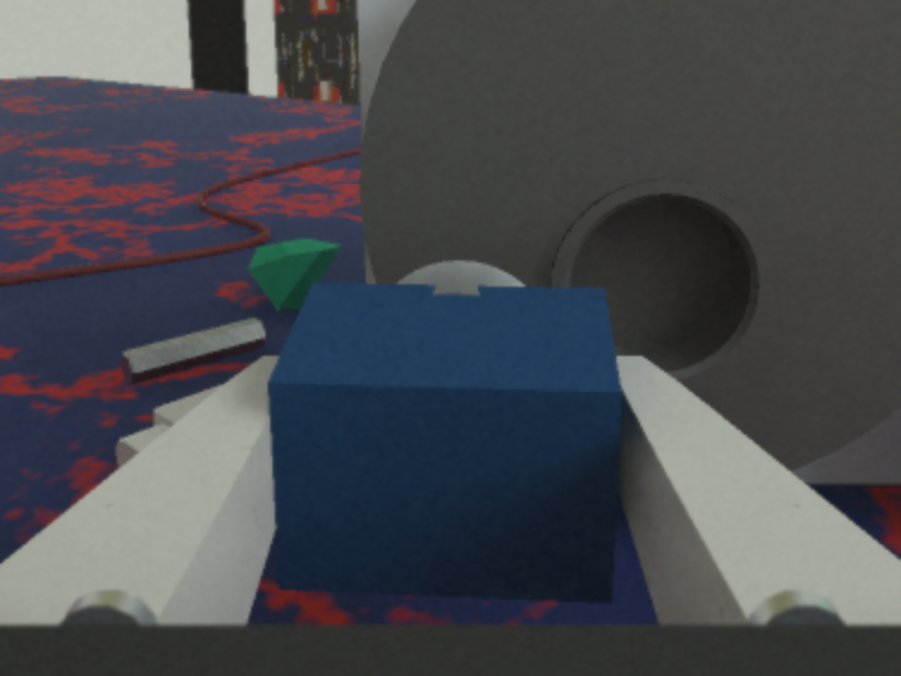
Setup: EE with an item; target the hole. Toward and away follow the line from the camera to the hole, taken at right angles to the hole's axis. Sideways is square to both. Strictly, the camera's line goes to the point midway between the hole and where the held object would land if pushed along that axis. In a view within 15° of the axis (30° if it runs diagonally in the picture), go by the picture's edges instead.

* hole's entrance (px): (661, 289)
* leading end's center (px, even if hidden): (461, 344)
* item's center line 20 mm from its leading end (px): (451, 422)
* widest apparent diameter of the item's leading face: 174 px
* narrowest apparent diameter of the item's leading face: 160 px
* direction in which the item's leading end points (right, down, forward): [0.06, -0.23, 0.97]
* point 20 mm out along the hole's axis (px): (701, 342)
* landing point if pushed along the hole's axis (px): (460, 324)
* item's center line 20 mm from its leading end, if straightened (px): (462, 412)
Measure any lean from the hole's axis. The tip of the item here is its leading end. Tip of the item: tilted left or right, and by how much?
Right by 4°
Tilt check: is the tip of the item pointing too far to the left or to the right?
right
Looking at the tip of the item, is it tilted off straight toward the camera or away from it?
Toward
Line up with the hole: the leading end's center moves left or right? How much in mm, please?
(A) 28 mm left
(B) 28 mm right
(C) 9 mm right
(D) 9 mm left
B
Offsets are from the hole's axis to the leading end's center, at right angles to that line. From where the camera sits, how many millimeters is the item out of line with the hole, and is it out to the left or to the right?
28 mm, to the left
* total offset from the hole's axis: 29 mm
